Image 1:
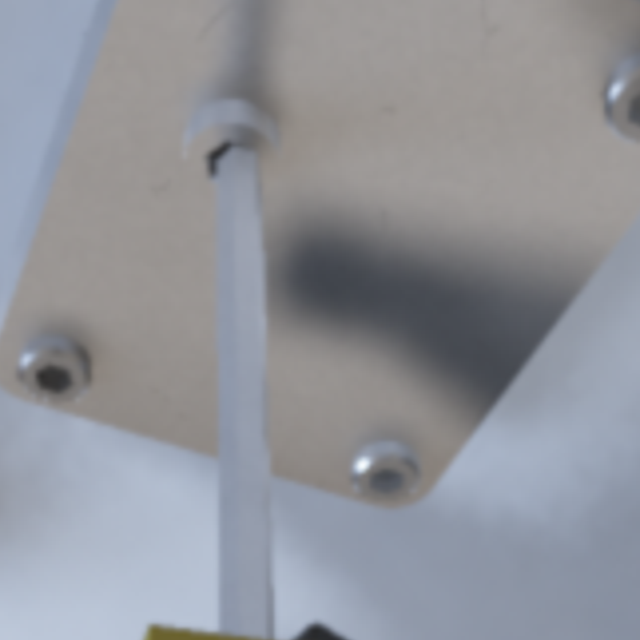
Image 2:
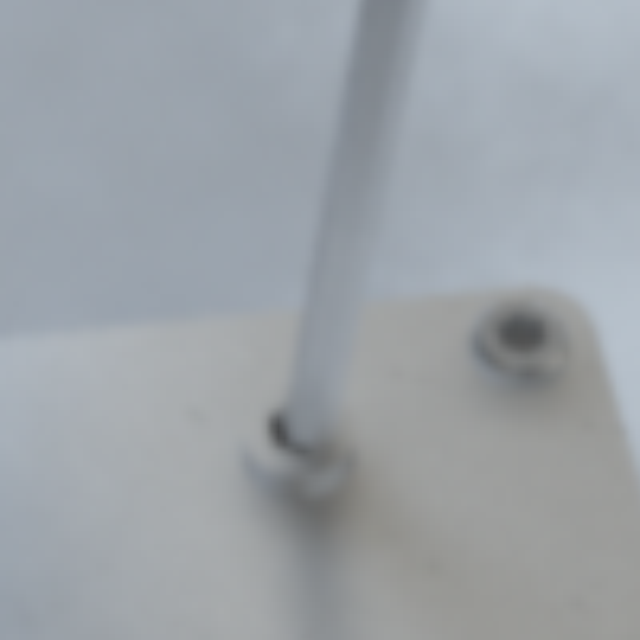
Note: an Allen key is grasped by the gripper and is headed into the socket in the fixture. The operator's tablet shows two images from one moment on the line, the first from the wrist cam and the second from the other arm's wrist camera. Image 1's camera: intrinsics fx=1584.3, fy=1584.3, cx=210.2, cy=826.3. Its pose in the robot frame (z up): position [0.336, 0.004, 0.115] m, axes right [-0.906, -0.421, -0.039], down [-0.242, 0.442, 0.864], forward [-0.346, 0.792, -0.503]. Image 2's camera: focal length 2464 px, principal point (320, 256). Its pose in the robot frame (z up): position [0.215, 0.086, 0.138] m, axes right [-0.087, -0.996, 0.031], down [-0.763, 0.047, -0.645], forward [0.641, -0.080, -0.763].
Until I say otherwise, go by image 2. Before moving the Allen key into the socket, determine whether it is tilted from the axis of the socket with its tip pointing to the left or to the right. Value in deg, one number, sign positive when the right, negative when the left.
-5
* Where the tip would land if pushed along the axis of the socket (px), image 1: (239, 161)
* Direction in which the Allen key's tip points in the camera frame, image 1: [0.00, -0.82, 0.57]
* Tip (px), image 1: (239, 164)
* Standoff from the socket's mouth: 0.0003 m
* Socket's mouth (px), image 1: (231, 165)
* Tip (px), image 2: (308, 430)
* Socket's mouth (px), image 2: (298, 428)
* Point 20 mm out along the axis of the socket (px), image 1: (222, 356)
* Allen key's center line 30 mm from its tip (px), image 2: (375, 94)
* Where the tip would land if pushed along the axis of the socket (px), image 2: (308, 432)
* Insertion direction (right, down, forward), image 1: [0.04, -0.86, 0.50]
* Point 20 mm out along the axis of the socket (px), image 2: (307, 218)
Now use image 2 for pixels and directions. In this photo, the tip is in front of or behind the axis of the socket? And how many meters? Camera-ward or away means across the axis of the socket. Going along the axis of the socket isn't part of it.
In front, 0.0003 m
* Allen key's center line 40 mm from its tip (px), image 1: (245, 550)
